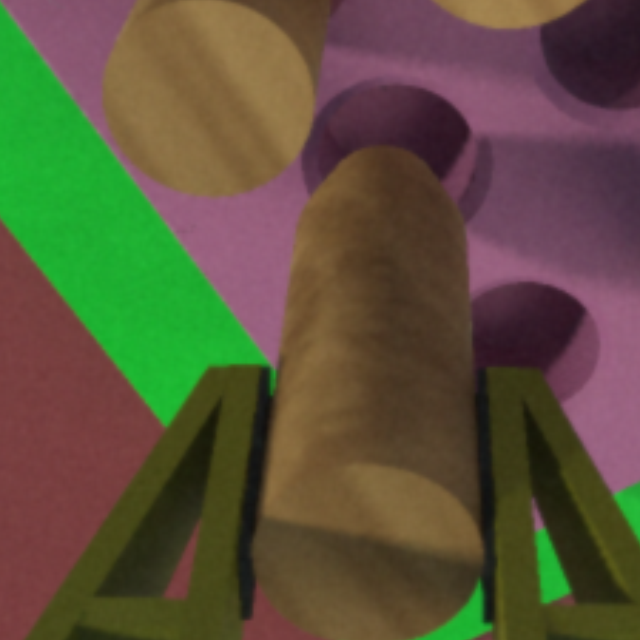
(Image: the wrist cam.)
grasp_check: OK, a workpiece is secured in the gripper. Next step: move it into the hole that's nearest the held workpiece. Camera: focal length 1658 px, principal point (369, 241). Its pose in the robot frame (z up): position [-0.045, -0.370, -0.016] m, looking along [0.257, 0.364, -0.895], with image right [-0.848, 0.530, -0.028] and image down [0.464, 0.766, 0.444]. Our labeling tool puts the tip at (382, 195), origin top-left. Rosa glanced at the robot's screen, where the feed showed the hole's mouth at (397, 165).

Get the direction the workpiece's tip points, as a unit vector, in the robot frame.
[-0.02, -0.04, -1.00]
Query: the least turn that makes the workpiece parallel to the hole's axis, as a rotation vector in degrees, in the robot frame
[2, -1, 0]
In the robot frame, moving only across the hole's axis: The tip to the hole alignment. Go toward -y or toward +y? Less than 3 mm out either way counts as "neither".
neither
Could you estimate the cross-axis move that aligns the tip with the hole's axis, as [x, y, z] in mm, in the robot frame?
[-1.2, 0.7, 0.0]
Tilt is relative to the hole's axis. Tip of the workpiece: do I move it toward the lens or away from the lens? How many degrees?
Away from the lens, 2°
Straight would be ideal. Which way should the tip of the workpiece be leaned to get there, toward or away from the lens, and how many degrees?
Away from the lens, 2°
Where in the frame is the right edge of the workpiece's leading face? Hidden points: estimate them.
(438, 197)
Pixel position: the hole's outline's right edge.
(477, 168)
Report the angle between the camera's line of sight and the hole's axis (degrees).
24°
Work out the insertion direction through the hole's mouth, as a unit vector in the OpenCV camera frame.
[0.03, -0.44, 0.90]
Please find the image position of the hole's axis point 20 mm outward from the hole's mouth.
(394, 249)
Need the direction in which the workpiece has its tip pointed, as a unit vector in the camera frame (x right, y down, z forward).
[0.03, -0.48, 0.88]
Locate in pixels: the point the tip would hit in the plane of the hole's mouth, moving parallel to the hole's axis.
(384, 165)
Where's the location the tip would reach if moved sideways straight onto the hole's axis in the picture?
(396, 195)
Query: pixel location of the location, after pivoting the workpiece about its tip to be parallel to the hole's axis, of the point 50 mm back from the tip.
(369, 473)
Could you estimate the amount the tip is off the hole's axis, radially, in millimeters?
1.4 mm
